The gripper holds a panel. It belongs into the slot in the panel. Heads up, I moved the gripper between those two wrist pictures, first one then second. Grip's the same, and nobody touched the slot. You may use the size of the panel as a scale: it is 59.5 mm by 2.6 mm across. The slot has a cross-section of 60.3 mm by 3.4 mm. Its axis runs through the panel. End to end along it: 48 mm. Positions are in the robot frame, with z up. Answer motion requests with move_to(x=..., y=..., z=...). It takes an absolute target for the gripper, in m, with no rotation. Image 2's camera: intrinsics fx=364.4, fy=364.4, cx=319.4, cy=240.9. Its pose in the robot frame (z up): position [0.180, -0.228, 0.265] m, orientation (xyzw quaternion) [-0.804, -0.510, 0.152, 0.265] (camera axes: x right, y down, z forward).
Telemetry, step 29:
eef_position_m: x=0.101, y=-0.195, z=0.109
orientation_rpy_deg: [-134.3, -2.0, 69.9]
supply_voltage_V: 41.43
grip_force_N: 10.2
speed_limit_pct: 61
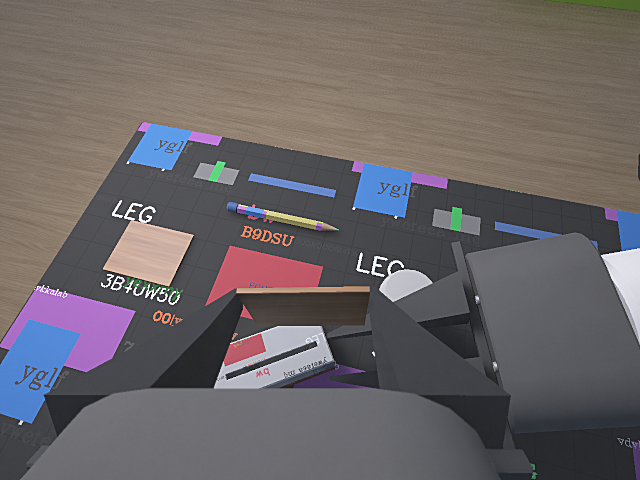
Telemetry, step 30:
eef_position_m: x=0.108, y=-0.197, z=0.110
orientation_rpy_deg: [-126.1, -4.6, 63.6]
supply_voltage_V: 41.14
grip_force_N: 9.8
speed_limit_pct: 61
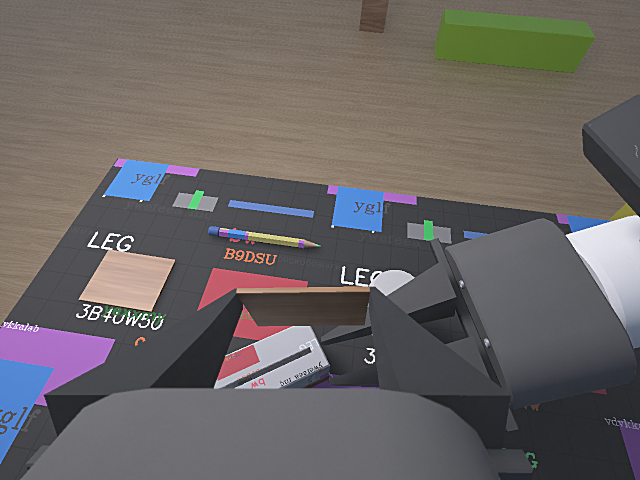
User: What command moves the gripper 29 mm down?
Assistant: move_to(x=0.108, y=-0.197, z=0.081)
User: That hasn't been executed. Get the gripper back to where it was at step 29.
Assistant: move_to(x=0.101, y=-0.195, z=0.109)
